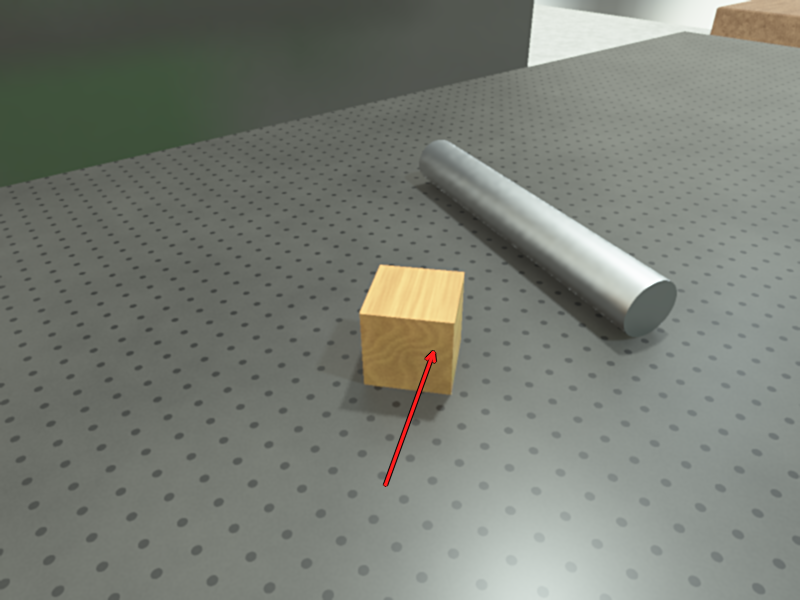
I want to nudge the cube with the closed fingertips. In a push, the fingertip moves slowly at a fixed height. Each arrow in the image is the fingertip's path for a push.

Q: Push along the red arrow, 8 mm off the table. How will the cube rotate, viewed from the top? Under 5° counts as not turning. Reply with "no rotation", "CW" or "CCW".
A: CCW
